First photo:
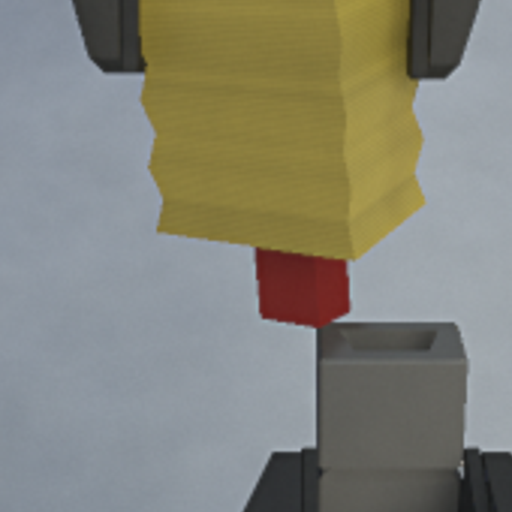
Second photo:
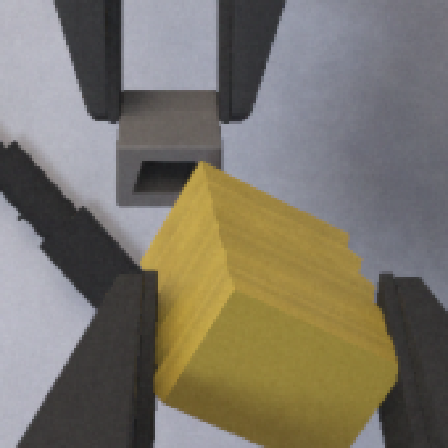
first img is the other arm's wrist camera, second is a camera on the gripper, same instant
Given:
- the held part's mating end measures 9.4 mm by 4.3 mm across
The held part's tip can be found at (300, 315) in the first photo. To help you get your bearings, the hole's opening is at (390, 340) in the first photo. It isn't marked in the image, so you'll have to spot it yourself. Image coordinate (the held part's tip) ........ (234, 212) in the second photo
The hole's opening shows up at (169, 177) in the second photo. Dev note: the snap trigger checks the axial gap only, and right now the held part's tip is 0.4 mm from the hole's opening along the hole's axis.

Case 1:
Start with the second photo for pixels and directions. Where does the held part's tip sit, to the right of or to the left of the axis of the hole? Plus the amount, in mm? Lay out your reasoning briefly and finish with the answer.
Tip at (234, 212), hole at (169, 177)
Gap along the axis ≈ 0.4 mm
Pushed straight in, it lands at (234, 211)
Its miss has a component of 63.1 px to the right
Scale that way ≈ 7.43 px/mm
Offset = 63.1 / 7.43 = 8.5 mm
Final answer: right, 8.5 mm
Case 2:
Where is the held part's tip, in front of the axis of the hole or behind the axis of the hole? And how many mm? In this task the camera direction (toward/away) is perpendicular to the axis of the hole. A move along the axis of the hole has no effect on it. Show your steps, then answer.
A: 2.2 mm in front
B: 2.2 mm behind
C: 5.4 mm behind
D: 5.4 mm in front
The second photo: tip at (234, 212), hole at (169, 177)
The first photo: tip at (300, 315), hole at (390, 340)
Let g be the gap along the axis, d the offset away from the second photo's camera, and s the offset to the right in the second photo
s ≈ 8.5 mm
In the second photo it looks 4.6 mm out along the axis: 0.41 g + 0.91 d - 0.06 s = 4.6
In the first photo it looks 2.2 mm out along the axis: 0.9 g + 0.42 d - 0.06 s = 2.2
Solving: g = 0.5 mm, d = 5.4 mm
Final answer: C
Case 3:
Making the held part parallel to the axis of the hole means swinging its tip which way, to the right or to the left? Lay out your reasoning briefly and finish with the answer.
Tip at (234, 212)
30 mm back along its center line: (268, 330)
If it were straight, that would be at (248, 333)
The difference has a component of 19.7 px to the right
At about 9.13 px/mm, that's 19.7 / 9.13 = 2.2 mm
Its back end leans asin(2.2 / 30) = 4° that way, so its tip points to the left
Final answer: right
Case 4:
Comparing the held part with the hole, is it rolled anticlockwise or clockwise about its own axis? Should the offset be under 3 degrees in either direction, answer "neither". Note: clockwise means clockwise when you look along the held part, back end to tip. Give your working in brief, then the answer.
Across its tip, its midline runs from (207, 199) to (261, 225)
Matched to the hole, that would run from (202, 213) to (266, 211)
So it's rolled about 29° clockwise
Final answer: clockwise
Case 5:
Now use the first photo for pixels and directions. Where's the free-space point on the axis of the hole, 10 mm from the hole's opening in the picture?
(392, 245)
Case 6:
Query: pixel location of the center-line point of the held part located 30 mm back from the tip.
(277, 22)
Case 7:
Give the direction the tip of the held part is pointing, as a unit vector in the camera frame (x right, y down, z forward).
[0.07, 0.93, 0.37]
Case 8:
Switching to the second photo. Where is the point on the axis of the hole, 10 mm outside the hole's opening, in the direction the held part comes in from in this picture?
(168, 210)
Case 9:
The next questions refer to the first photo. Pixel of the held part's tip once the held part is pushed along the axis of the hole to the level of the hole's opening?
(300, 319)
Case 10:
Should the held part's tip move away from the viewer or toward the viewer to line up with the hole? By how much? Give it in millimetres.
toward, 4.6 mm
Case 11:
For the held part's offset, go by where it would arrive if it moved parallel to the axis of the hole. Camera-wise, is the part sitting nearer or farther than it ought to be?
farther
